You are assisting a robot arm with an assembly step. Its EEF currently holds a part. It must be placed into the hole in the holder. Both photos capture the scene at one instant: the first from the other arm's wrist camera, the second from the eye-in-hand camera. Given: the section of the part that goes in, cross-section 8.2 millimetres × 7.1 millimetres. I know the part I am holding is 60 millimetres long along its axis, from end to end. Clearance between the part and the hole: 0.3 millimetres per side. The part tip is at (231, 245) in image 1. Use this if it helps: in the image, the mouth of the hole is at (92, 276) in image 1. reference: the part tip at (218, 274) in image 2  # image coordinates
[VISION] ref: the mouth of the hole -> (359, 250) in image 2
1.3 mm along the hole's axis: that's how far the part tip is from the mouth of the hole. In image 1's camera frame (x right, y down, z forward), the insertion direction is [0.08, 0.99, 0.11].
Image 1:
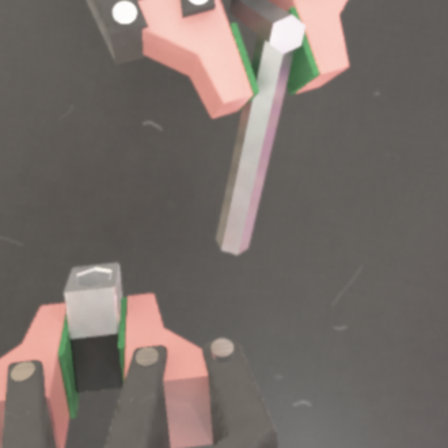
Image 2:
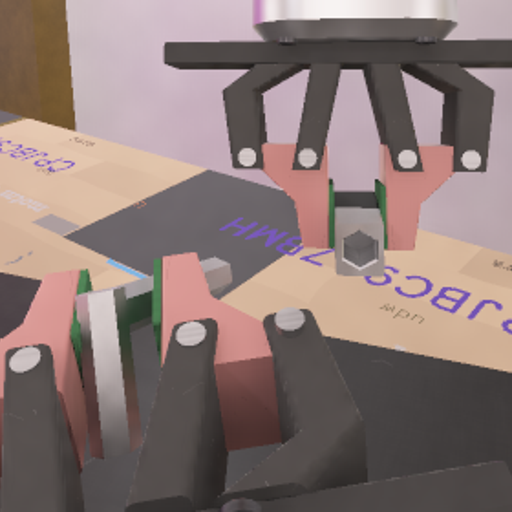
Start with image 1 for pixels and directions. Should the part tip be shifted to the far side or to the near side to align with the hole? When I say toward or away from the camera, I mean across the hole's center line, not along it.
near side
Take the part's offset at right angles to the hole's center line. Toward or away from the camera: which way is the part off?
Away from the camera
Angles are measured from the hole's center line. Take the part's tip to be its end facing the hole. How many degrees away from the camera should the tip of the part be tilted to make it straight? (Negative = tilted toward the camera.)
-18°
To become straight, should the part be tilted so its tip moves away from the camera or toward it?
It should be tilted so its tip moves toward the camera.
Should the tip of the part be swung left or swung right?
It should be swung right.
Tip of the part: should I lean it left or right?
Right.
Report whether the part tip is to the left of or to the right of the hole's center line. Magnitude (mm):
right, 33.7 mm
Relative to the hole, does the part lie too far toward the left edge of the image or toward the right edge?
It lies too far toward the right edge.
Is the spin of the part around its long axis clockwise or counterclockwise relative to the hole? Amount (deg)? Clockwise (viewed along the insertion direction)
counterclockwise, 13°
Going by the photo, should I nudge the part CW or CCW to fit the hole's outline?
Nudge it 13° CW.
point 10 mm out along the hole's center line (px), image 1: (88, 235)
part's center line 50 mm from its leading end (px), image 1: (273, 54)
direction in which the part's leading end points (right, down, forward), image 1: [-0.14, 0.91, 0.38]
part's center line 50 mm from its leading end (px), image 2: (119, 311)
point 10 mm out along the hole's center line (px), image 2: (362, 268)
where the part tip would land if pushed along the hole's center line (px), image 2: (218, 272)
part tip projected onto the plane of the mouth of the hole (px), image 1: (232, 250)
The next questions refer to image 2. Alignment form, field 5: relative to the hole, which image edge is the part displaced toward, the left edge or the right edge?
Left edge
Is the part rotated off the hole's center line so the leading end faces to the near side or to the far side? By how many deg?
far side, 16°
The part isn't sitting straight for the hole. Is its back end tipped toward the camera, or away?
Toward
